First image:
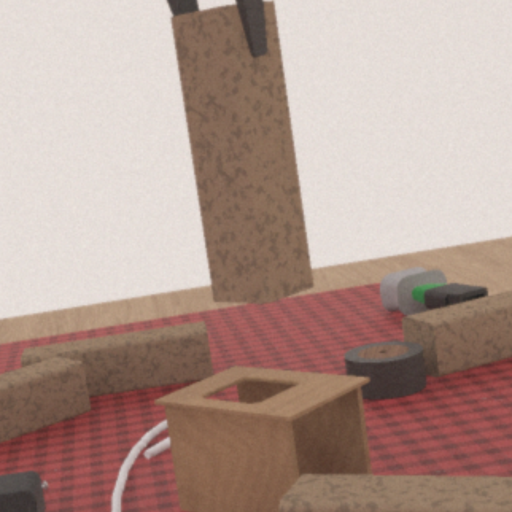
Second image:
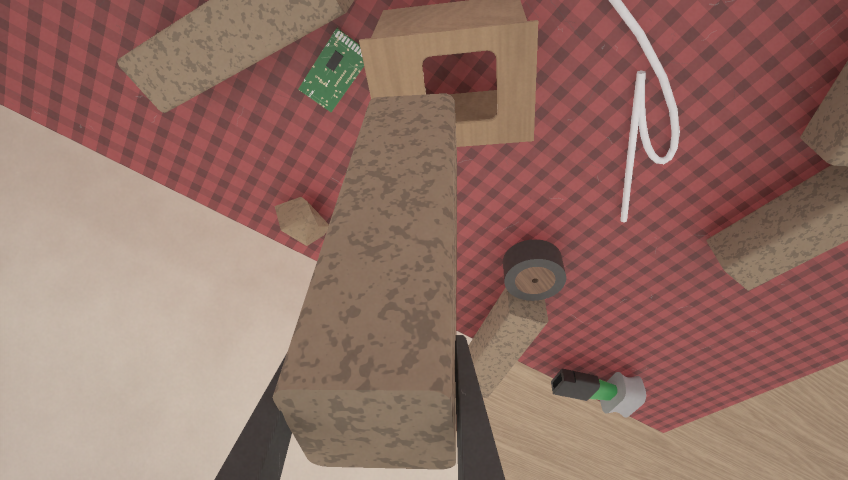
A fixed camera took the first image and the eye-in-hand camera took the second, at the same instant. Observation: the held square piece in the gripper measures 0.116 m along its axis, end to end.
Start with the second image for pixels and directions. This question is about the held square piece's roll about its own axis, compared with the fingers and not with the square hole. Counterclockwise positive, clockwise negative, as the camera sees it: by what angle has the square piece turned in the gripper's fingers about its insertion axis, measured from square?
5°
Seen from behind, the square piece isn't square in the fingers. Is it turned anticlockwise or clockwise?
anticlockwise
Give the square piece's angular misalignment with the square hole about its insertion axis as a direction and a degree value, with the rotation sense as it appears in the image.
clockwise 2 deg
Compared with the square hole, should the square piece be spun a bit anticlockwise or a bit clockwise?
anticlockwise
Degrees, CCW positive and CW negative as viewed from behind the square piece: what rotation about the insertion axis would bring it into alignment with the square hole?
2°
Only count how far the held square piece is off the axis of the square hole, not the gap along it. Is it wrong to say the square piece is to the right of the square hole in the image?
Yes
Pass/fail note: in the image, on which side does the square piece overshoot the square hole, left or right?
Left
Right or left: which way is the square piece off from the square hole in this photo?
It's off to the left.
